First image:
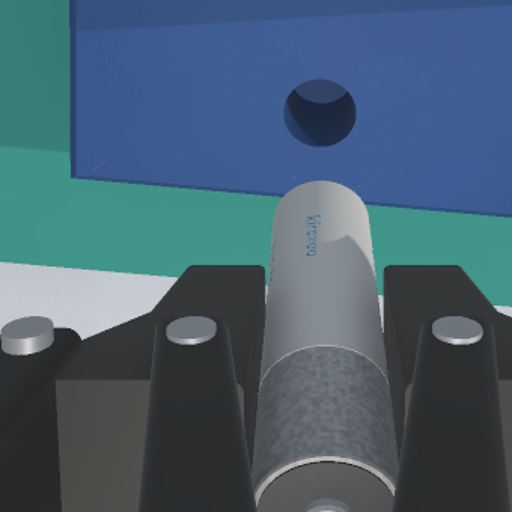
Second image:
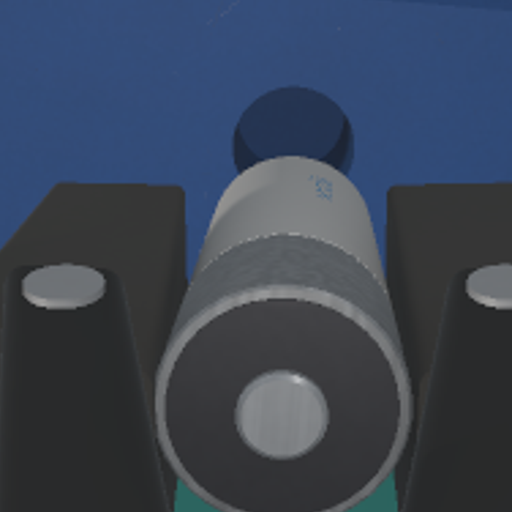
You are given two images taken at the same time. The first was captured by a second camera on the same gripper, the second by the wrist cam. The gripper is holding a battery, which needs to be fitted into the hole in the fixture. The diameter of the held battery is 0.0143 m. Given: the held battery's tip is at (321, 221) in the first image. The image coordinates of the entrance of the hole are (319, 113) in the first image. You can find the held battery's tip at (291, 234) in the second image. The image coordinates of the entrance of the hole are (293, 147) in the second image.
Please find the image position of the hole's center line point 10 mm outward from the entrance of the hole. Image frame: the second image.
(294, 162)
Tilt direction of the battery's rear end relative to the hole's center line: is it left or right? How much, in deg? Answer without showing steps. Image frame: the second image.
left, 1°
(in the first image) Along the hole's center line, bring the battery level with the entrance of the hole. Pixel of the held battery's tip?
(324, 113)
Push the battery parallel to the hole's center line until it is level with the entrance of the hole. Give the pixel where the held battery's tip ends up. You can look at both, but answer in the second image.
(286, 148)
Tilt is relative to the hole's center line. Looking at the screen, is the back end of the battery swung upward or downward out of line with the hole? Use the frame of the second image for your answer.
upward
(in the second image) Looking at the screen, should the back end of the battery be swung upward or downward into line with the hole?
downward
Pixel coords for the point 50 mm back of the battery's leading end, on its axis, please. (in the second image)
(282, 411)
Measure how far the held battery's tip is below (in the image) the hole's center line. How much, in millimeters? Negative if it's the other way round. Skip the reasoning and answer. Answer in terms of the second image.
0.1
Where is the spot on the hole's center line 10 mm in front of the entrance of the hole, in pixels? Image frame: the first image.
(319, 133)
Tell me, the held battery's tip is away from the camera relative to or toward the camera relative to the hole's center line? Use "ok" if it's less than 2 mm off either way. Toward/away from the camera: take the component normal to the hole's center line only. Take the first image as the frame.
ok
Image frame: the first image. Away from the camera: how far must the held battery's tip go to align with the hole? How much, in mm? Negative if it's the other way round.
0.1
